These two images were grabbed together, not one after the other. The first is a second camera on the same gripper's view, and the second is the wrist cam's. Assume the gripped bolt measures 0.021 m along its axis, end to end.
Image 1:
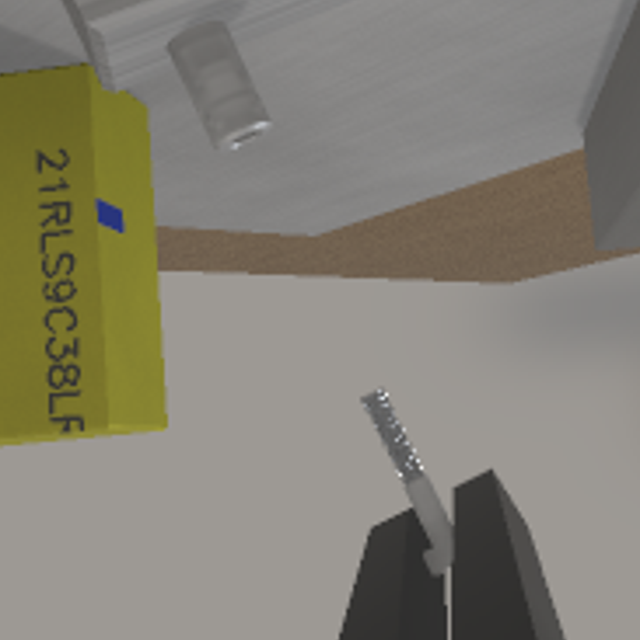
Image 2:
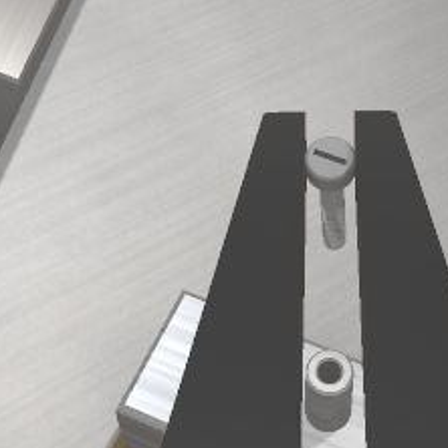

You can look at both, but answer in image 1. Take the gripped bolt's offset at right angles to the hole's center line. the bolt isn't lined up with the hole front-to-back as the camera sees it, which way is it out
back, away from the camera
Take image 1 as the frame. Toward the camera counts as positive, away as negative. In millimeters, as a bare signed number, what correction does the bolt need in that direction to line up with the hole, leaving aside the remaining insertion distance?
3
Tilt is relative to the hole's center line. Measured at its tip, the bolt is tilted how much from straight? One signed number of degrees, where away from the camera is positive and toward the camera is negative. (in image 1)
+5.4°
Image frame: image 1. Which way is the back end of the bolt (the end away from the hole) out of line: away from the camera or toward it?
Toward it
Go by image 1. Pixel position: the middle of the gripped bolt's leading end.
[371, 393]
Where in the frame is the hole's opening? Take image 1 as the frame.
[245, 139]
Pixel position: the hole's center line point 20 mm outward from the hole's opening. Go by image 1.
[323, 305]
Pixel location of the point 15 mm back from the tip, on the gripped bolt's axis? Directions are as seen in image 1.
[433, 517]
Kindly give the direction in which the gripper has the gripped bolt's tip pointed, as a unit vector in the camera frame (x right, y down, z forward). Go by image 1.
[-0.45, -0.88, 0.14]
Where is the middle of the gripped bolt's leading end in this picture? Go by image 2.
[334, 239]
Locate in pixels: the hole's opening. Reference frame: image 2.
[329, 371]
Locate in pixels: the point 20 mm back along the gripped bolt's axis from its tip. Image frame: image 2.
[330, 160]
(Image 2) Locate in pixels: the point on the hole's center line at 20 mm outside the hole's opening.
[332, 302]
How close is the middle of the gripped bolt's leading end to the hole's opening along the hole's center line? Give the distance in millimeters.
31 mm
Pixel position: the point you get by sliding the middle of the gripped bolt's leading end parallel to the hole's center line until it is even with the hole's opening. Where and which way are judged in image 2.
[330, 352]
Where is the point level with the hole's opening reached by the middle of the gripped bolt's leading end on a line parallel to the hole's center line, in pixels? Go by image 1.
[253, 142]
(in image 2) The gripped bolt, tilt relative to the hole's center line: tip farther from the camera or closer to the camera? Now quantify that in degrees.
Farther, 5.1 degrees
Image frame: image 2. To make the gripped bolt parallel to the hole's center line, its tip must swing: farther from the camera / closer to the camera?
Closer
